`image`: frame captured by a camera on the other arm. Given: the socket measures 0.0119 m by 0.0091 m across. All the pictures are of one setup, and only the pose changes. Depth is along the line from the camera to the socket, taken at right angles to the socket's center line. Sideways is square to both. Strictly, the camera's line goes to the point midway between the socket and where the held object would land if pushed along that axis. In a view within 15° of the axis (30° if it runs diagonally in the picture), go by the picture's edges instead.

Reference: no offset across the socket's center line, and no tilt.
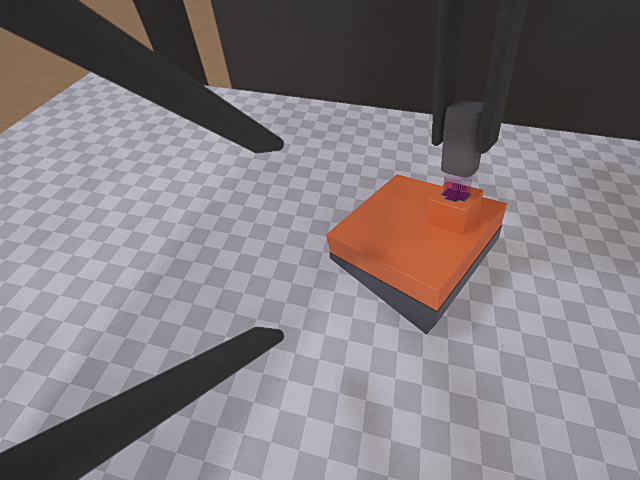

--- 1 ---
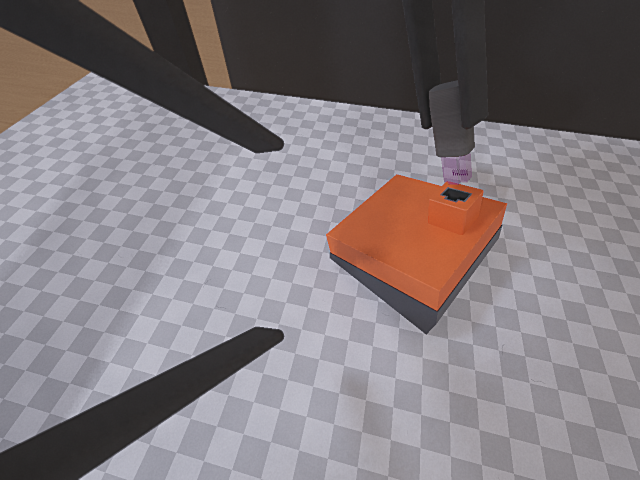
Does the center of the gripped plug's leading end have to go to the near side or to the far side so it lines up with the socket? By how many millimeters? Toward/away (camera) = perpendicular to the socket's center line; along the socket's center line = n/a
0 mm
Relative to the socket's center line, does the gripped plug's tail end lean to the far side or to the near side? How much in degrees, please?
Far side, 6°
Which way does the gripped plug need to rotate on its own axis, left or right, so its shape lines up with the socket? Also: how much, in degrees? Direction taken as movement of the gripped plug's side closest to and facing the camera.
Left, 5°

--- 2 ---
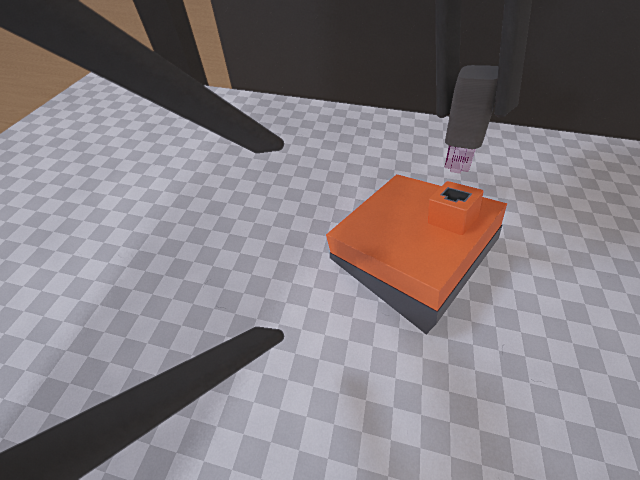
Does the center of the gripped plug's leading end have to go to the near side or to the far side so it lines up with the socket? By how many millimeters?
Near side, 4 mm
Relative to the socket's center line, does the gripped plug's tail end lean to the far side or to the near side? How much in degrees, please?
Near side, 8°
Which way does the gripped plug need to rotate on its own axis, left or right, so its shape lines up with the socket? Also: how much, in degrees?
Left, 14°

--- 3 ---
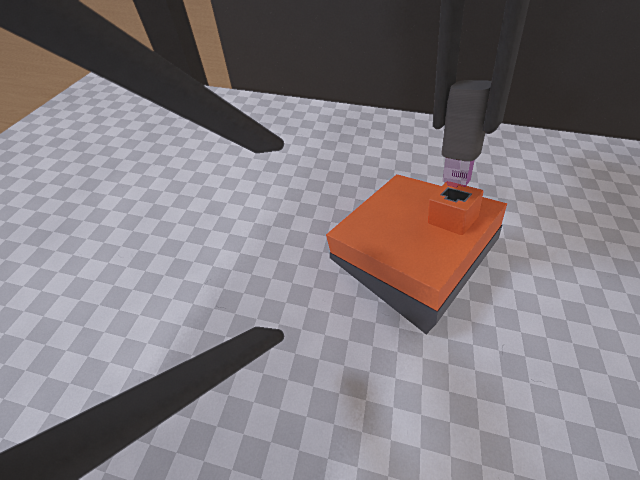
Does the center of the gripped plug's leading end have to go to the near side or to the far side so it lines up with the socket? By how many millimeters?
Far side, 2 mm
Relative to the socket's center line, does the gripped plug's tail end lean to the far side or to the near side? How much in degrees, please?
Far side, 1°
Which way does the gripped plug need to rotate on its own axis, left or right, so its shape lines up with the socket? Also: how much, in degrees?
Left, 4°

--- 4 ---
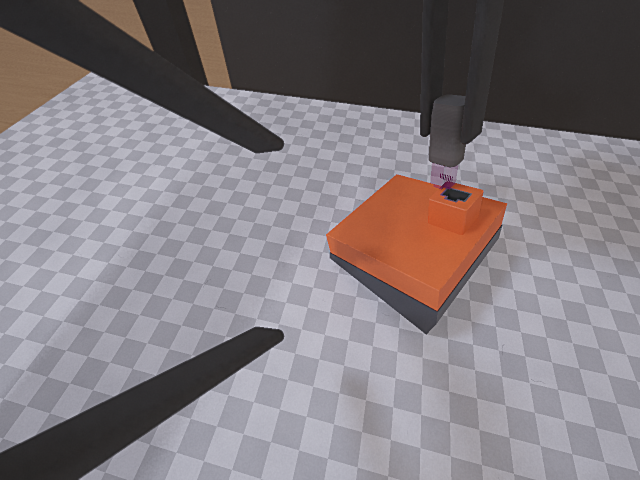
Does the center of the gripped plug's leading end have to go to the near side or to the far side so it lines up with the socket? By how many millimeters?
Near side, 10 mm
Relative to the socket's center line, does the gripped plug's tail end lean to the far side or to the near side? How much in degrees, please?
Near side, 1°
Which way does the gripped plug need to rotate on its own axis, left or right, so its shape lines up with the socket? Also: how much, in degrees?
Right, 2°

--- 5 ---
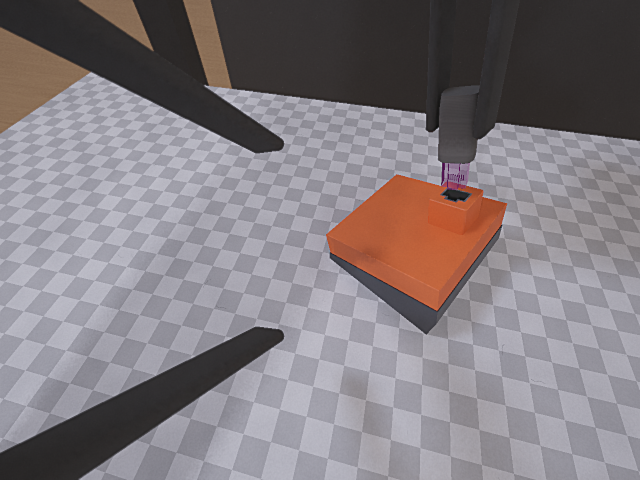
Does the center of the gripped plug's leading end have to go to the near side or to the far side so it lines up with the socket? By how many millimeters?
Far side, 1 mm
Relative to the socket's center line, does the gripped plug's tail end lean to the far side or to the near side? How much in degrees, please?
Far side, 2°
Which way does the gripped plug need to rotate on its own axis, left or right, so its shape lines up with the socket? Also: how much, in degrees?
Left, 14°

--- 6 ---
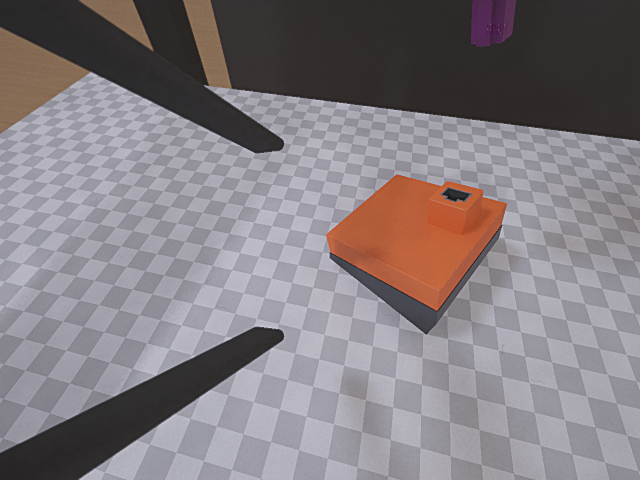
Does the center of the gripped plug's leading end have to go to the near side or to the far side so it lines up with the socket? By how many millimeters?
Near side, 3 mm
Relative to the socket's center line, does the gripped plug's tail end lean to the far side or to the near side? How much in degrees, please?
Near side, 6°
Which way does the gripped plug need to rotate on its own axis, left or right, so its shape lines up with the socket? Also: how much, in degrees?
Right, 6°

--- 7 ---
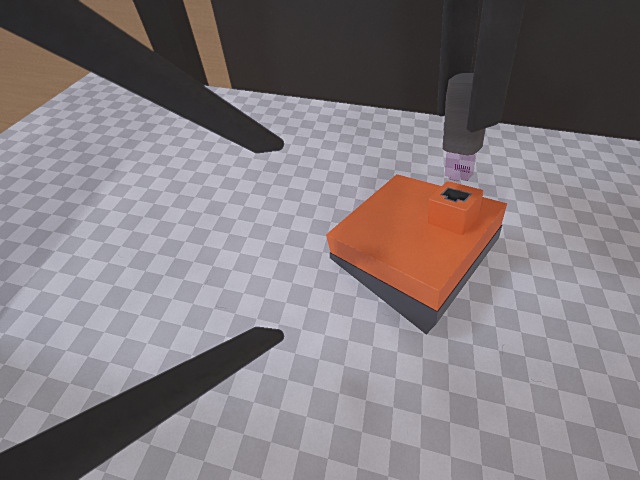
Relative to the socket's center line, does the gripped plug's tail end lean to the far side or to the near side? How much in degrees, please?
0°
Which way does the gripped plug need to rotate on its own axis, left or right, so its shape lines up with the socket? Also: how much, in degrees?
0°
